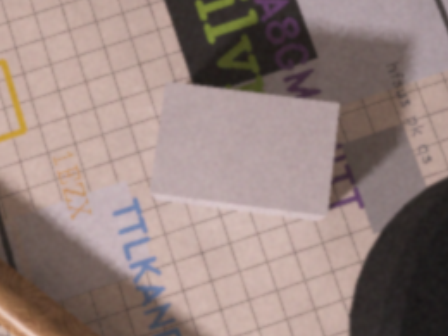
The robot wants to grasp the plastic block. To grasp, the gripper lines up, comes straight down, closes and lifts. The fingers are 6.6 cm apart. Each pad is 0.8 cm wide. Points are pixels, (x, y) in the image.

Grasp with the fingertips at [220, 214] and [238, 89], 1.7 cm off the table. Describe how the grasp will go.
It's held firmly, and lifts cleanly.
